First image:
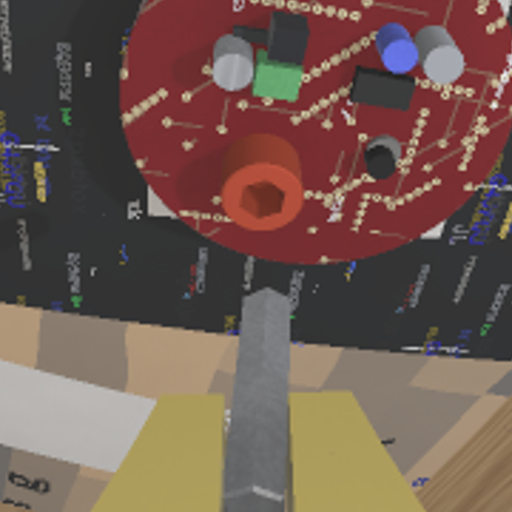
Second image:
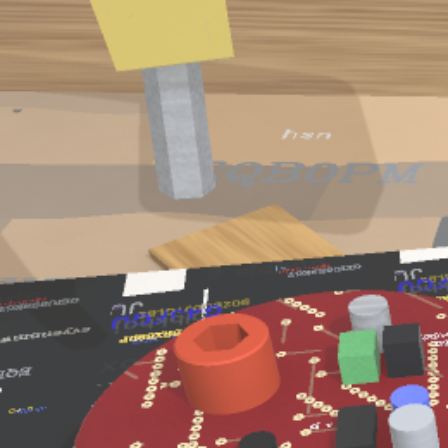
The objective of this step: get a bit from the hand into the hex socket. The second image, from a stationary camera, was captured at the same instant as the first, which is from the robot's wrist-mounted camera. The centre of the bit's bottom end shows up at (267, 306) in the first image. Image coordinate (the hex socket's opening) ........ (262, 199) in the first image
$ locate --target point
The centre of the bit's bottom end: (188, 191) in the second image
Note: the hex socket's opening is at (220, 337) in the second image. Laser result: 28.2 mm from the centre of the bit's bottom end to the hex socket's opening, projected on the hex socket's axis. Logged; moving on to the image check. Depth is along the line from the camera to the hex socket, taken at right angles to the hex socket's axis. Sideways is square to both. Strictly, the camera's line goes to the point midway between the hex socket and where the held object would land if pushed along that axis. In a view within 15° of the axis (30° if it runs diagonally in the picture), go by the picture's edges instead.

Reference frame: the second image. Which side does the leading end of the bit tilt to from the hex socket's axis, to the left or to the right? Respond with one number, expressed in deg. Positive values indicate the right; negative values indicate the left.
-6
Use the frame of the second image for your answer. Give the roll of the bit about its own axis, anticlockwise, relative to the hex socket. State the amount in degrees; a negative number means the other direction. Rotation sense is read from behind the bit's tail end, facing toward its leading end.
11
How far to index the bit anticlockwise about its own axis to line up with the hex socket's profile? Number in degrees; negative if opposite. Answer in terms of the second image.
-11
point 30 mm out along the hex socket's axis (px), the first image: (266, 319)
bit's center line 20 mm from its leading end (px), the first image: (260, 404)
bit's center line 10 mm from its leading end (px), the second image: (180, 132)
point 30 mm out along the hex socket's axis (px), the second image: (179, 181)
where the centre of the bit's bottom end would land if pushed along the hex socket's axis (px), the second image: (226, 336)
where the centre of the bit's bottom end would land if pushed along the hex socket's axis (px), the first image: (263, 196)
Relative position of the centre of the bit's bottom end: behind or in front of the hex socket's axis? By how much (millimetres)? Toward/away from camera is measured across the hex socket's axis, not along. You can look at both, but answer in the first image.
in front, 0.8 mm
